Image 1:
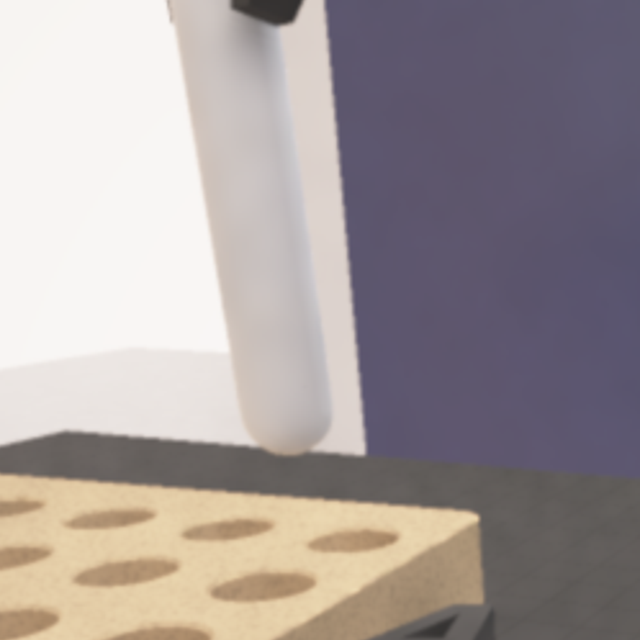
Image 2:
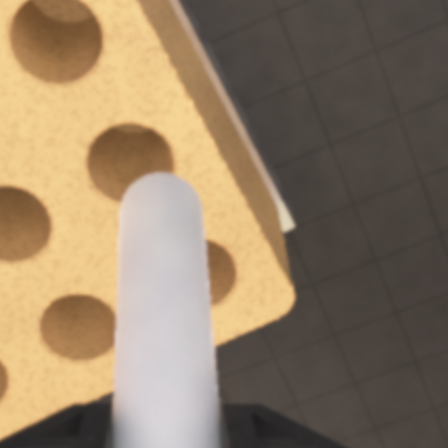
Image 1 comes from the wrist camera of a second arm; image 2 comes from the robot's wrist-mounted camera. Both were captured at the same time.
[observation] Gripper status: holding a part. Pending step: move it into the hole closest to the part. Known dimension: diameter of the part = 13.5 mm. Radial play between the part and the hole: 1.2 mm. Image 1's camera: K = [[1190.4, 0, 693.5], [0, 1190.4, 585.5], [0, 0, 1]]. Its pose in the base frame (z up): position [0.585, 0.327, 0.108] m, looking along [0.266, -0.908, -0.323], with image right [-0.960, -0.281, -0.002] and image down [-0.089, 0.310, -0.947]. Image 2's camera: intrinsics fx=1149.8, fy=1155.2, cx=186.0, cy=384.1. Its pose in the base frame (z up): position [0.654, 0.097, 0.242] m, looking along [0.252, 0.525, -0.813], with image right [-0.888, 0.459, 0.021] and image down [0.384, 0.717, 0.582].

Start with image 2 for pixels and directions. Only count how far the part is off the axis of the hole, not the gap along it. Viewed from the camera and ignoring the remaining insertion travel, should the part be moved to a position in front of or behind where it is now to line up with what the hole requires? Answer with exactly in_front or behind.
behind
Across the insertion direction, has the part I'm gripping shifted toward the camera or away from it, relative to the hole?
It has shifted toward the camera.
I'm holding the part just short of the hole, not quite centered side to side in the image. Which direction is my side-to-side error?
Rightward.
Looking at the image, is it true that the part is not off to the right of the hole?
No
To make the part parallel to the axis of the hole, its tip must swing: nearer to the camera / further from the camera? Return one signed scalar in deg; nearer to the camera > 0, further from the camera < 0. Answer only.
-3
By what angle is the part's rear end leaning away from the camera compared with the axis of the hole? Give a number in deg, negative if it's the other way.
+3
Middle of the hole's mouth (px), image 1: [263, 584]
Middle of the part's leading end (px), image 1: [293, 452]
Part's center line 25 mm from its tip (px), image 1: [267, 284]
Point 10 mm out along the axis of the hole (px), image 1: [255, 523]
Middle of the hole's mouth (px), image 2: [130, 165]
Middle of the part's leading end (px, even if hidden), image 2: [160, 194]
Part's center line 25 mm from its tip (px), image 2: [162, 278]
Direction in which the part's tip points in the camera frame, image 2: [-0.03, -0.62, 0.78]
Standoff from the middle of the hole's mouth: 21.3 mm
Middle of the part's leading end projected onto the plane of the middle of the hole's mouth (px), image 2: [160, 141]
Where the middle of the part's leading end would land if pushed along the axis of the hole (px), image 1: [308, 585]
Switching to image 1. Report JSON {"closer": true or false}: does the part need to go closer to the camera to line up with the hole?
{"closer": false}
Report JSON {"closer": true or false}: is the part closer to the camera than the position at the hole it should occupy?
{"closer": true}
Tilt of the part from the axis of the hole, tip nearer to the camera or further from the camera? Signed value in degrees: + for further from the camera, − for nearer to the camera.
+2
